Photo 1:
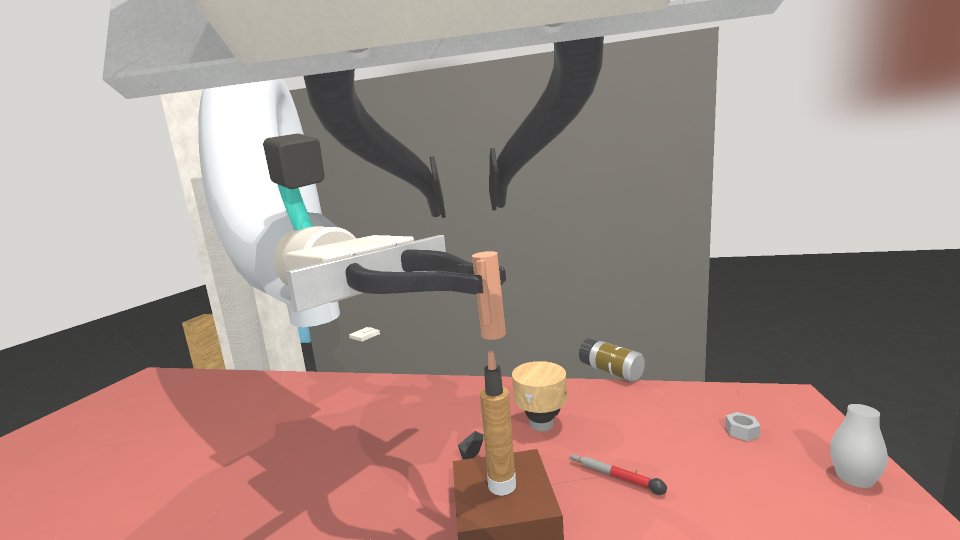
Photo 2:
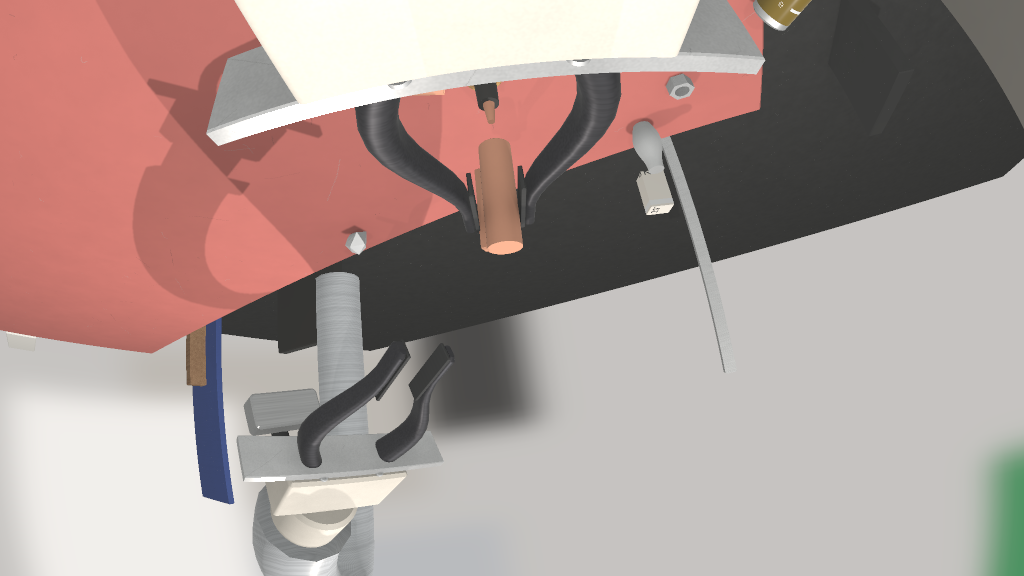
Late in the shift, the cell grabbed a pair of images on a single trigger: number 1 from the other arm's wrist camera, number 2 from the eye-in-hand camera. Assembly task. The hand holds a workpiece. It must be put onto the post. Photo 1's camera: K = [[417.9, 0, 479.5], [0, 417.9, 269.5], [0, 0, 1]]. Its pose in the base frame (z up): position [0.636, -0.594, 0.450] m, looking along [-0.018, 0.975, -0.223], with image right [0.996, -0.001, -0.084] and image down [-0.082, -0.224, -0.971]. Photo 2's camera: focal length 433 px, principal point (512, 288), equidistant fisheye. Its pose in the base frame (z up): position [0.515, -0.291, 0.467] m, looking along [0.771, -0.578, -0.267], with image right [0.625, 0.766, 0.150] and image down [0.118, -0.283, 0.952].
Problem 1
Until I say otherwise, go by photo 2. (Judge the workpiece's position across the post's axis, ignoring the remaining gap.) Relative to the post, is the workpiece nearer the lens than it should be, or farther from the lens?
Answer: Farther

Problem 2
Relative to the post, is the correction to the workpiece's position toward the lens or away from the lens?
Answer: Toward the lens

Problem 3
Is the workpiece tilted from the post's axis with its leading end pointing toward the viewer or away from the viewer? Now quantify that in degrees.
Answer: 0°

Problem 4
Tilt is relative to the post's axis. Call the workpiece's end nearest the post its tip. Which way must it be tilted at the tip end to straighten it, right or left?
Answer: left
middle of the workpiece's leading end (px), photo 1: (493, 334)
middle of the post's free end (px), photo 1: (490, 351)
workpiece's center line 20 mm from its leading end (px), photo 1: (489, 300)
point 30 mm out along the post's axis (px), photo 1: (486, 300)
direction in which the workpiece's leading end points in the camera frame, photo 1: [0.11, 0.96, 0.25]
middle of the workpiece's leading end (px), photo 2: (494, 146)
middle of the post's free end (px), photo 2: (491, 121)
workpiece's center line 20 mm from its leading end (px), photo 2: (498, 188)
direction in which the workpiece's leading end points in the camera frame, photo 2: [-0.11, -0.96, 0.27]
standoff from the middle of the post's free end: 10.8 mm
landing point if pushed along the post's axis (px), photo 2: (491, 126)
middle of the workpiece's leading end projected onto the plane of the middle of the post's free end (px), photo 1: (495, 353)
